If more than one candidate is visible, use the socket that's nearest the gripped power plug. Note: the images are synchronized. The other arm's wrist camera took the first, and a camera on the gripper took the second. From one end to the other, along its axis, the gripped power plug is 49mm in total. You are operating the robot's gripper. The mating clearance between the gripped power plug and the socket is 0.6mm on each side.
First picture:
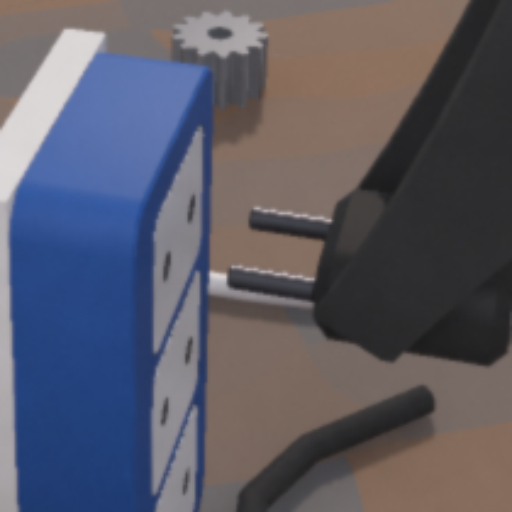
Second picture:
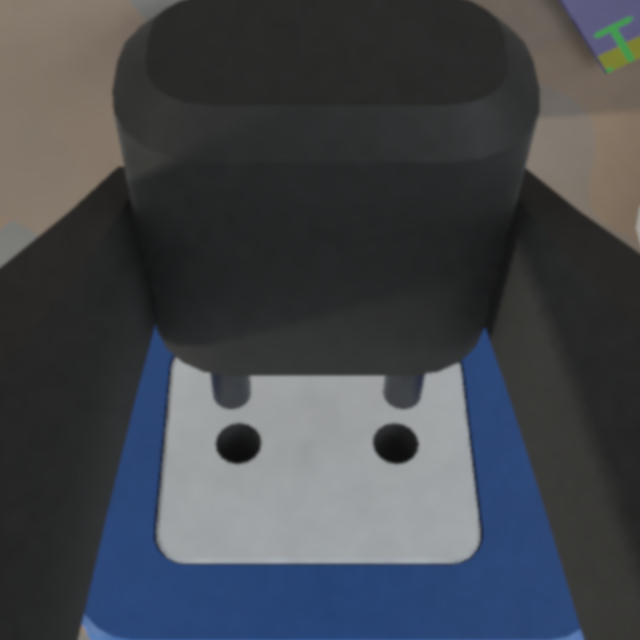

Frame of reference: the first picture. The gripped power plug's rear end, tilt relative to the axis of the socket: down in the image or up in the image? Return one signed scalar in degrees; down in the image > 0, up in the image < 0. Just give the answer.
0
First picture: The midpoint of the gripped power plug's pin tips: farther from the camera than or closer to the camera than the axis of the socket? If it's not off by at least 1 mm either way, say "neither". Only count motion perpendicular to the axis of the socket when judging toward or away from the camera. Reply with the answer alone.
neither
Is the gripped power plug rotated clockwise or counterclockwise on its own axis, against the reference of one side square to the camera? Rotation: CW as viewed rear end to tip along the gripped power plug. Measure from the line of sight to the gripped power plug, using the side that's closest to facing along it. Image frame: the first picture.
Counterclockwise
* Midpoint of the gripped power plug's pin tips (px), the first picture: [240, 246]
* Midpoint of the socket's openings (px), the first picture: [179, 237]
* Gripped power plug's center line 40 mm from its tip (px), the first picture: [462, 281]
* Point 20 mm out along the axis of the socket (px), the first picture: [287, 254]
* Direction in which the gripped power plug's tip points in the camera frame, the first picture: [-0.96, -0.12, 0.26]
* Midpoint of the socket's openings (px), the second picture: [317, 443]
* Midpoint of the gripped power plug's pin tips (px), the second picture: [317, 394]
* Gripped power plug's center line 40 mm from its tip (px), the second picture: [324, 138]
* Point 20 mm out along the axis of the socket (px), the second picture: [319, 352]
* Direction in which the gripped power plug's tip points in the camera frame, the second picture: [0.00, 0.62, 0.79]
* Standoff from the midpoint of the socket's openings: 11 mm
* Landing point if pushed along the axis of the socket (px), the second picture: [315, 443]
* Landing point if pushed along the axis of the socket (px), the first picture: [179, 236]
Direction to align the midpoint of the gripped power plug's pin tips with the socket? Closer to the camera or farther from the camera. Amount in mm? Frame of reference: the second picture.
0 mm
